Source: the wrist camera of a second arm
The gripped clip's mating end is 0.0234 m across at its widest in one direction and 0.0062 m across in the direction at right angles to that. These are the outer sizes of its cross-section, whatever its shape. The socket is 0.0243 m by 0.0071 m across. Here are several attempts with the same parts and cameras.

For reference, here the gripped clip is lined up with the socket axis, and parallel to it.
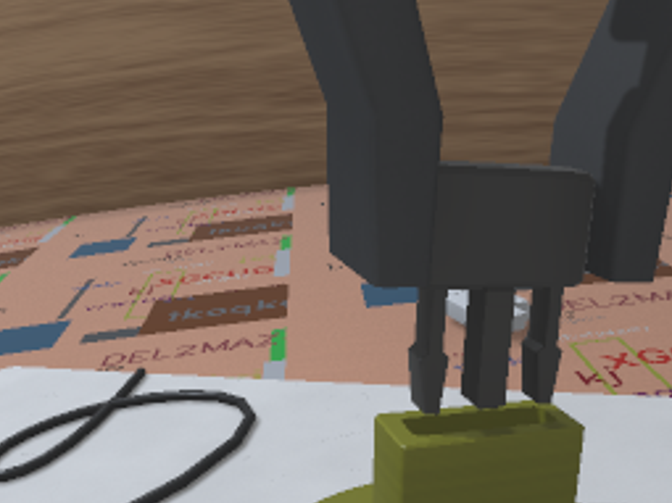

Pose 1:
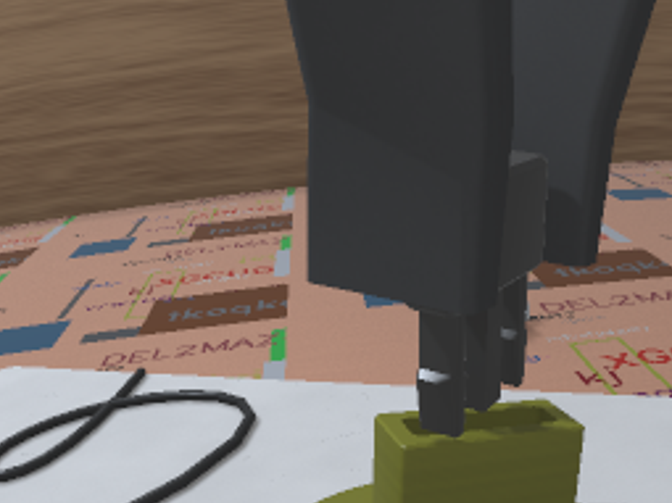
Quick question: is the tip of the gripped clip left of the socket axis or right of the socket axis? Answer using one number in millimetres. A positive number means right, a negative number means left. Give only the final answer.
-1.2

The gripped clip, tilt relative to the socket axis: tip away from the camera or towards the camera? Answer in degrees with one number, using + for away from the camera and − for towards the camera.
7

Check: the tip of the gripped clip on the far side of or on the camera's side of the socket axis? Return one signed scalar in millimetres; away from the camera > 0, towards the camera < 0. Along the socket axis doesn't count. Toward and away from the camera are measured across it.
-2.3

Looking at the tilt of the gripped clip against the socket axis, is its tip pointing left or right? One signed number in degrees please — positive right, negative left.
3

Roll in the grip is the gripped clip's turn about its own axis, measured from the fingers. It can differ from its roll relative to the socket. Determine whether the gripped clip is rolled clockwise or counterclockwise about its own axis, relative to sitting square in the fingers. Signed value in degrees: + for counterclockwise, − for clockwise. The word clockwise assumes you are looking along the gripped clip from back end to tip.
-3
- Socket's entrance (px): (480, 420)

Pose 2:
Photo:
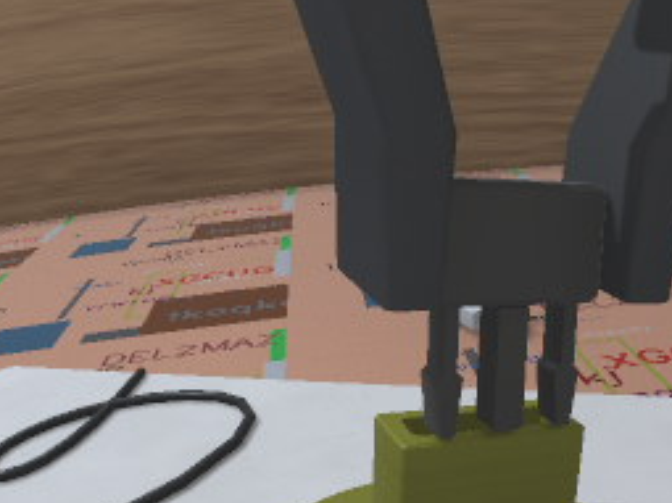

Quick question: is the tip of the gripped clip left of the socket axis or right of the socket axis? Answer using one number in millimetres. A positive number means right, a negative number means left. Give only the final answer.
2.7

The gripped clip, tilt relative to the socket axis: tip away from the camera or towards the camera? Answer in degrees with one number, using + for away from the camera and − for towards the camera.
-4

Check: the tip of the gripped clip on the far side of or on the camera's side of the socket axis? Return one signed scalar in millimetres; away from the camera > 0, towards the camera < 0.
-4.8

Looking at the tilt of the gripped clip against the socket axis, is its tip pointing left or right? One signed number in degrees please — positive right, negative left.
2

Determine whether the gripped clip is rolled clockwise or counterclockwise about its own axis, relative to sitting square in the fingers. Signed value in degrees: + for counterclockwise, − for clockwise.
0
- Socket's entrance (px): (480, 420)

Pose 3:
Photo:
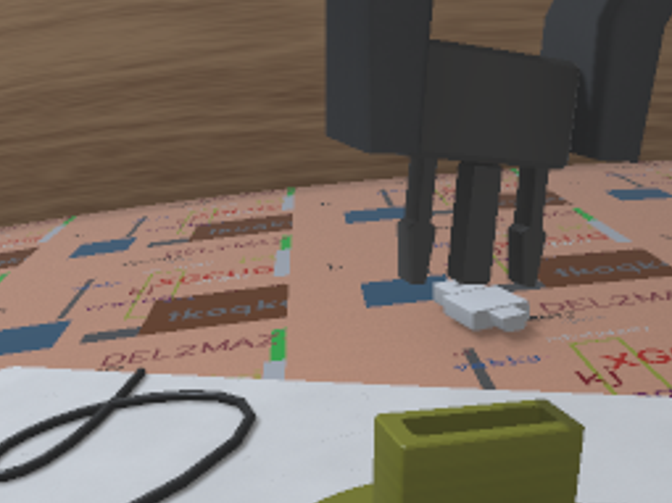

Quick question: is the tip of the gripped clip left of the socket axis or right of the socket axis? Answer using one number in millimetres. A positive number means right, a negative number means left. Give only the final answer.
-3.7

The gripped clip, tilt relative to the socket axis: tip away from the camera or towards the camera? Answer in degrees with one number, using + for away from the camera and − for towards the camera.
-3

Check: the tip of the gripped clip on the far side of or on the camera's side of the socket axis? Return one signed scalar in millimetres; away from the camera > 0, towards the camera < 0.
8.2

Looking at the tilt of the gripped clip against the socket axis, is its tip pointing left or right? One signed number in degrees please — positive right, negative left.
-1

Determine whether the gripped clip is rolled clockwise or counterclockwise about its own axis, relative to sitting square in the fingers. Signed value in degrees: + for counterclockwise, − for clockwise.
0
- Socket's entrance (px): (480, 420)

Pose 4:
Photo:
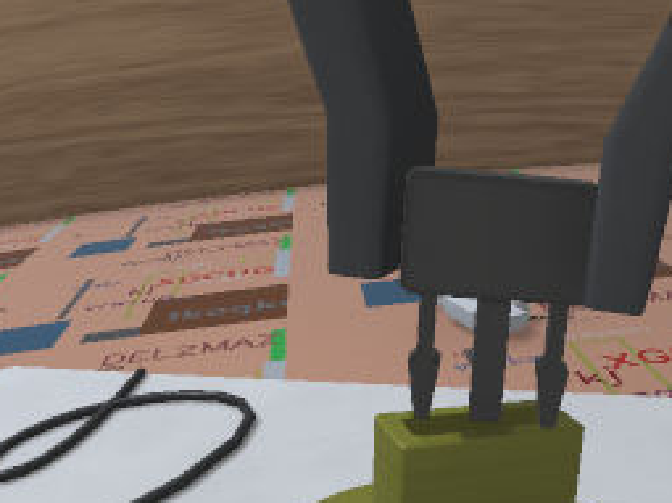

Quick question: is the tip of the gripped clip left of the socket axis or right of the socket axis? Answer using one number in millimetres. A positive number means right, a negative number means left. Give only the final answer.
0.4

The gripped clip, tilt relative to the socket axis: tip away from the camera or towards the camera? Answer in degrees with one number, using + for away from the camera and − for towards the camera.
0

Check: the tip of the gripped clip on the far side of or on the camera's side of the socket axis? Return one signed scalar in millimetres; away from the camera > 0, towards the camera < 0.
-2.7

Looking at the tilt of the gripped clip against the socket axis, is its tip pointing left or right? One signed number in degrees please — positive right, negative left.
0

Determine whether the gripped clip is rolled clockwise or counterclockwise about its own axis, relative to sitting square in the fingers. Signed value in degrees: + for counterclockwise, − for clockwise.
15
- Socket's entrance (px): (480, 420)

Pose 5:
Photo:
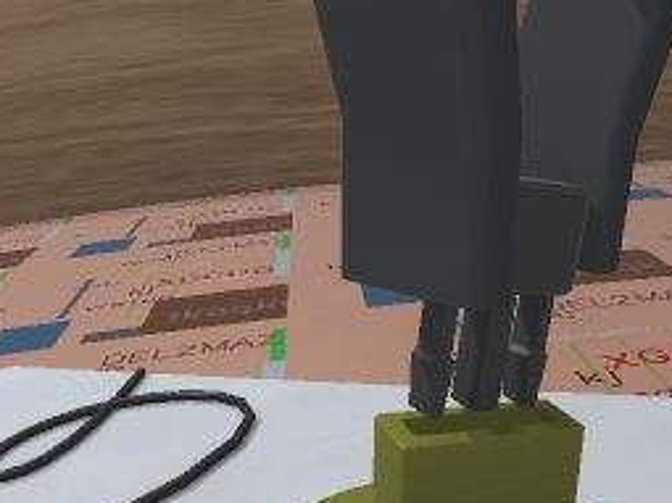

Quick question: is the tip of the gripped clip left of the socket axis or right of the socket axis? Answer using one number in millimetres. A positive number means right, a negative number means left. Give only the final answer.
-1.3

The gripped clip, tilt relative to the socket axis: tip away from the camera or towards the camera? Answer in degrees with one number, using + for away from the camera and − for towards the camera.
-2

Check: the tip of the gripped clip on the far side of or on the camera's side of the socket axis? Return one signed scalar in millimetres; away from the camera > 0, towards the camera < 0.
3.1

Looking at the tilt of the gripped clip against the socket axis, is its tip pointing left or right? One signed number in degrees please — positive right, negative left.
-4

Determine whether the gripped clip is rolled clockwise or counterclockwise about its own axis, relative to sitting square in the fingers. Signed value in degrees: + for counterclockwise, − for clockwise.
-19
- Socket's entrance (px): (480, 420)

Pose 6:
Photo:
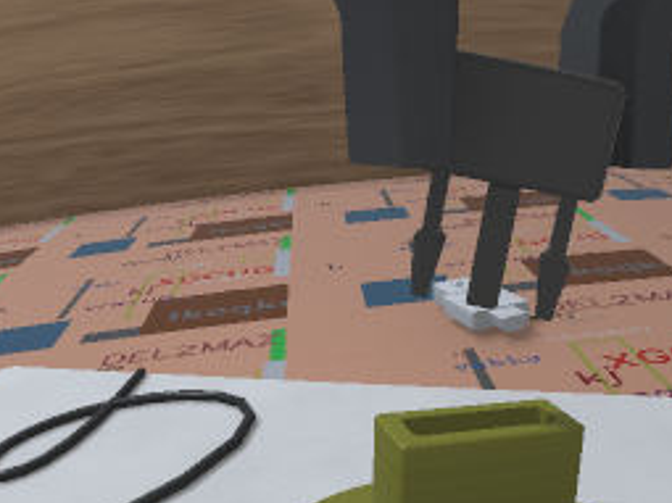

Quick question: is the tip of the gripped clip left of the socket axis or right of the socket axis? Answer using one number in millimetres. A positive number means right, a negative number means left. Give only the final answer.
-1.3

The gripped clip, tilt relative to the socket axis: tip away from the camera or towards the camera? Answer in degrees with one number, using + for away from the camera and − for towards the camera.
4

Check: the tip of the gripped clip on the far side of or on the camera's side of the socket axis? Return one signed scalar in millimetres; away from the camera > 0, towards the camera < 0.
2.5

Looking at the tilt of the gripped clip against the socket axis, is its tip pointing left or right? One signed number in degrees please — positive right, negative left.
-6

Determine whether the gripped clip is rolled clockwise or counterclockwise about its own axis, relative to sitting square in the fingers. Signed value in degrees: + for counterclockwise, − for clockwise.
-28
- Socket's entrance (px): (480, 420)

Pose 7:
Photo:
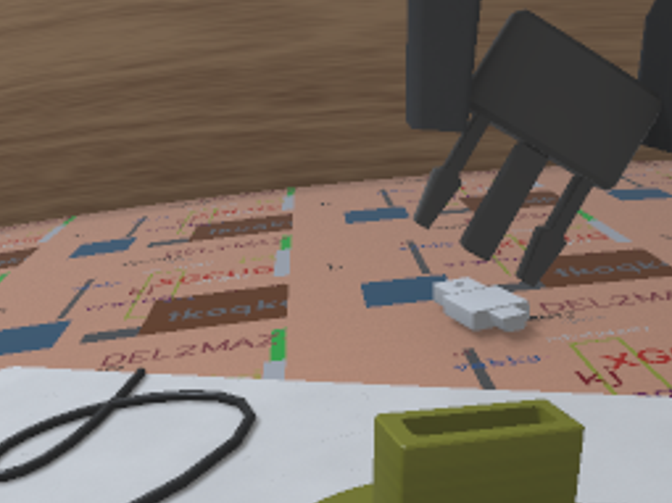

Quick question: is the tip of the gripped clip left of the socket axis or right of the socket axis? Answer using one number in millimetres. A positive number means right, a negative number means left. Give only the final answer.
-3.4

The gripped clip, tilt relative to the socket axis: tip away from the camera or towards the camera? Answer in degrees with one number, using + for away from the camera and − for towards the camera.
-8

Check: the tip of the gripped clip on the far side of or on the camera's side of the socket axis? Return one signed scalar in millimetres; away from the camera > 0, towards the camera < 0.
8.2

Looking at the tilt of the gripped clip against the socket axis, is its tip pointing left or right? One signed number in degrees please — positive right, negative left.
-24

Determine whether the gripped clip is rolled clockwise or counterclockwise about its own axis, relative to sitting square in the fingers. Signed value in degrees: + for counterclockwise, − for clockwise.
1
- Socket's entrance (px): (480, 420)
